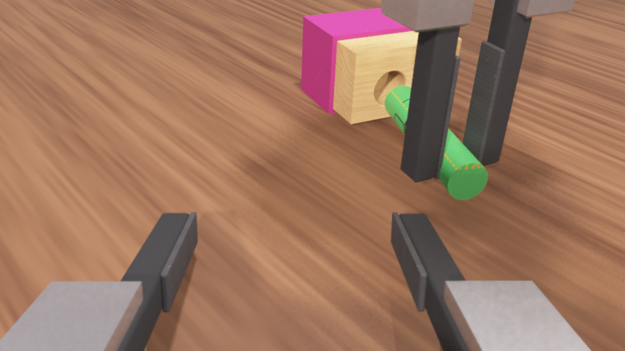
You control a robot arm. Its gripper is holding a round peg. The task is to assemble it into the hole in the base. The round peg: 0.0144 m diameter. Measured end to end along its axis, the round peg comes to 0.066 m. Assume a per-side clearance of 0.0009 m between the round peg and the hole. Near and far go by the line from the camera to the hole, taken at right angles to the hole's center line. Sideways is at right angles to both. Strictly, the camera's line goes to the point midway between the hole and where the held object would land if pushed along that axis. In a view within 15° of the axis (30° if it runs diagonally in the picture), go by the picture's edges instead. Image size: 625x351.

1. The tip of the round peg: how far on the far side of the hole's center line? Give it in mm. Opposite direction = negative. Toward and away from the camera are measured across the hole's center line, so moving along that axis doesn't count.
-2.6
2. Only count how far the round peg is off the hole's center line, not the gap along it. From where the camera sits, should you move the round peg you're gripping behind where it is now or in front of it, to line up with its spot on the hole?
Behind
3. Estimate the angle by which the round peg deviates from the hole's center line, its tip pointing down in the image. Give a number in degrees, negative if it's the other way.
-7
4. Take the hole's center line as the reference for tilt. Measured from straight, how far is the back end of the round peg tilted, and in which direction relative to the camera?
11°, toward the camera
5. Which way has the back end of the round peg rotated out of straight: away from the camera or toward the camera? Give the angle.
Toward the camera, 11°
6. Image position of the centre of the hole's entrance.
[390, 89]
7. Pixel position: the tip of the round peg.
[400, 101]
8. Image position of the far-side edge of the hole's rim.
[401, 97]
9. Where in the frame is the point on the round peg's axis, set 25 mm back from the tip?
[422, 127]
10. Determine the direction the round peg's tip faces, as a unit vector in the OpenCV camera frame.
[-0.22, -0.51, 0.83]
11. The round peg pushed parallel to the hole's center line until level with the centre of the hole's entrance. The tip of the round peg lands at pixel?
[384, 89]
